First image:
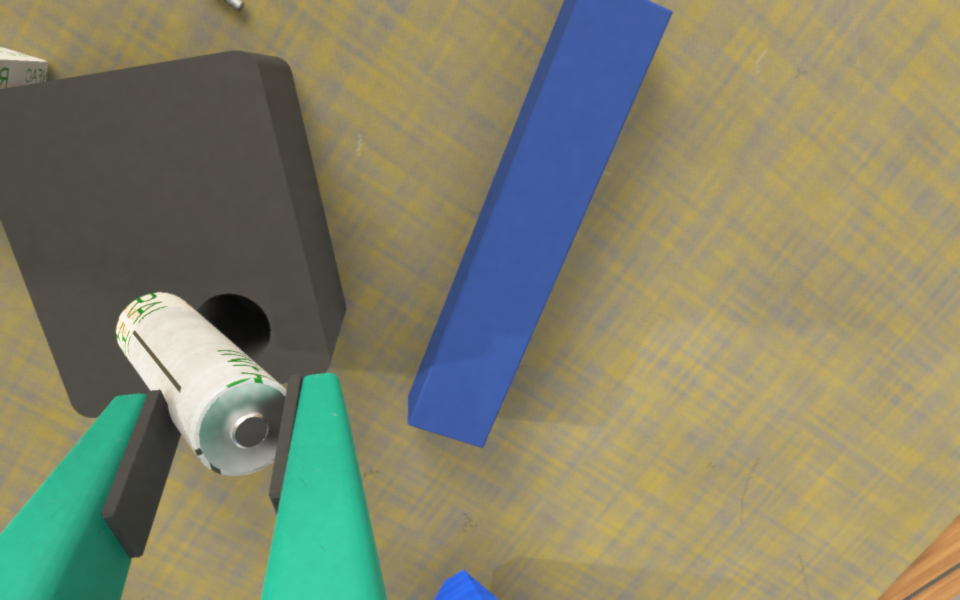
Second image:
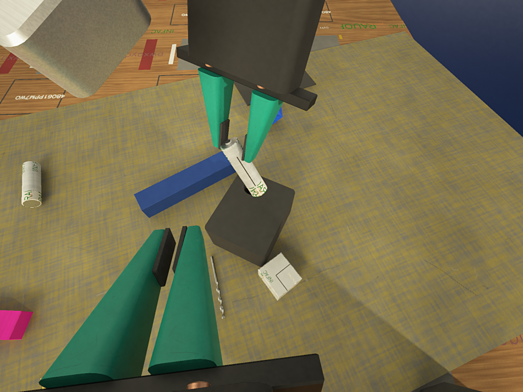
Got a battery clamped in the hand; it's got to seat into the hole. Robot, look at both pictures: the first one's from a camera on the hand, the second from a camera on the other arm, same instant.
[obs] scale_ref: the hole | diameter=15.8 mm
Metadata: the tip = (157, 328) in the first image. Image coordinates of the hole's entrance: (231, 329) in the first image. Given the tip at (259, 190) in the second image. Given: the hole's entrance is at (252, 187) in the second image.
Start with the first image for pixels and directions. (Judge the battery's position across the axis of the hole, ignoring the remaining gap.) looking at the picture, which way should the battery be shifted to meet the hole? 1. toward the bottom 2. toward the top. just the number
1
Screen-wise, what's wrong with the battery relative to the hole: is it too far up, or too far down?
It's too far up on the screen.
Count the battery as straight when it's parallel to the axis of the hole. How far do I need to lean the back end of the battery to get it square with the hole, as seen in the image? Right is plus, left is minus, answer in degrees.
-32°
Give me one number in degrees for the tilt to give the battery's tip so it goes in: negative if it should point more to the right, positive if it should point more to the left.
-32°
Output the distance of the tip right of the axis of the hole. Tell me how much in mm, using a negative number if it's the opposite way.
-11.0
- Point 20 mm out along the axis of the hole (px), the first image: (204, 367)
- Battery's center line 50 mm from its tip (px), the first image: (247, 428)
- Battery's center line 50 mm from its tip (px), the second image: (228, 142)
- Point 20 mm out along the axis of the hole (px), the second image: (251, 174)
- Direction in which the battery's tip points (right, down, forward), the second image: [0.42, 0.67, 0.61]
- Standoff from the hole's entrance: 10.4 mm
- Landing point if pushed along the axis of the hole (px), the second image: (259, 196)
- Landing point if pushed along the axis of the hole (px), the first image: (174, 311)
